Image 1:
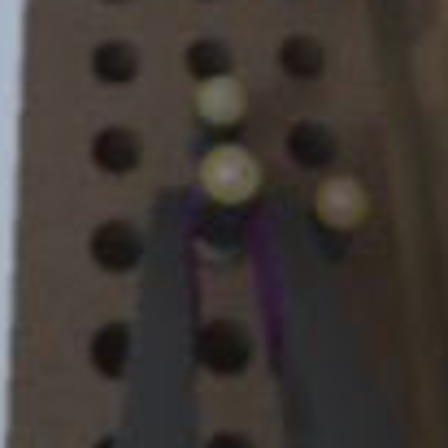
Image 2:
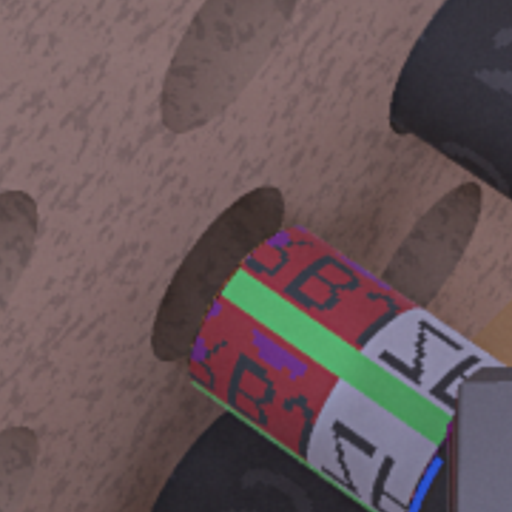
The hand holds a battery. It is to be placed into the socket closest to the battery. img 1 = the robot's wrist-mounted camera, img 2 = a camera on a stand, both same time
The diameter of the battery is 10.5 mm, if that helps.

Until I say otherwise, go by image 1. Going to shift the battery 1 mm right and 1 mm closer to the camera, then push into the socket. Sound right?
No. That move goes the wrong way. Shift the battery 1 mm right and 1 mm farther from the camera. Then guide it straight in.
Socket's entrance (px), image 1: [220, 242]
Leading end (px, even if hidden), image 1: [215, 244]
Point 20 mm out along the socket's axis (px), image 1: [225, 214]
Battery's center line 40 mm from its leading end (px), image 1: [228, 182]
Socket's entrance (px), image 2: [218, 274]
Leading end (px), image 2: [245, 304]
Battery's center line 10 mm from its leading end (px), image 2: [389, 404]
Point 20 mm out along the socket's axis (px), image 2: [505, 474]
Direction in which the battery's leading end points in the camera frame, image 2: [-0.77, -0.56, 0.32]
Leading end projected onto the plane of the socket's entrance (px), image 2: [205, 275]
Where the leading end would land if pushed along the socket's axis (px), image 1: [215, 248]
